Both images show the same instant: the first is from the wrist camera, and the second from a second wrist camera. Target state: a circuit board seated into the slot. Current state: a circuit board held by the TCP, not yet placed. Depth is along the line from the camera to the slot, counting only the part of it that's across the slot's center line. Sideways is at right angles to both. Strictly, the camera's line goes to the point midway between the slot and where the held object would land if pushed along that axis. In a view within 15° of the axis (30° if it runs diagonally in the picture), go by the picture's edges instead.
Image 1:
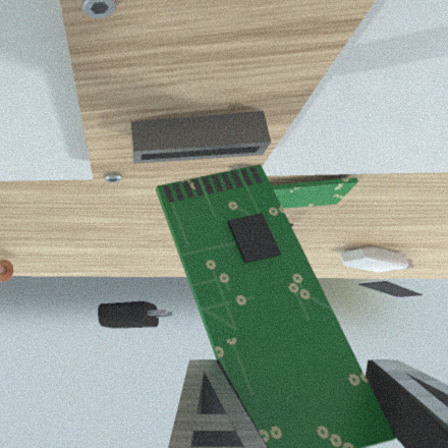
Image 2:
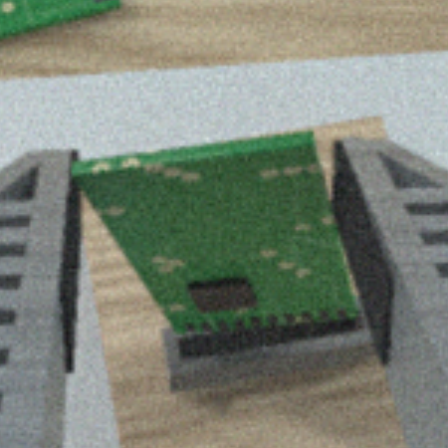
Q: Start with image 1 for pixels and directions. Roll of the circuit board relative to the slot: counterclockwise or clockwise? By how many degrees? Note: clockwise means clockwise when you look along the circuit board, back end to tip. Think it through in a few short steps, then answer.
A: Across its tip, its midline runs from [155, 187] to [258, 165]
Matched to the slot, that would run from [154, 190] to [261, 161]
So it's rolled about 8° clockwise
Answer: 8° clockwise
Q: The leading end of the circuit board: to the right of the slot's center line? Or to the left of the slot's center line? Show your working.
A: Tip at [207, 176], slot at [198, 153]
Gap along the axis ≈ 5.1 mm
Pushed straight in, it lands at [203, 153]
Its miss has a component of 5.3 px right
Scale that way ≈ 5.16 px/mm
Offset = 5.3 / 5.16 = 1.0 mm
Answer: right
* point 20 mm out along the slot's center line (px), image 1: [214, 250]
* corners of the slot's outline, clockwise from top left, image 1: [141, 154], [260, 146], [256, 152], [140, 160]
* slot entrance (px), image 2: [270, 334]
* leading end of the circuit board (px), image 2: [265, 320]
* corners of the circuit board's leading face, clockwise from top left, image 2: [176, 322], [356, 304], [357, 317], [176, 335]
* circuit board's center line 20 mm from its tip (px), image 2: [239, 262]
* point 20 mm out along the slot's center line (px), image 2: [284, 270]
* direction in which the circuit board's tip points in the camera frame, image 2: [0.27, 0.41, 0.87]
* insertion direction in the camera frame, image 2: [0.06, 0.46, 0.88]
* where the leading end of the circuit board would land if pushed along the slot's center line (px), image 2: [262, 335]
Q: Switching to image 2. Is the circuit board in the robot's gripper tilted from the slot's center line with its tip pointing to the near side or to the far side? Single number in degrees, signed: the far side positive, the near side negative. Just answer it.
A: 6
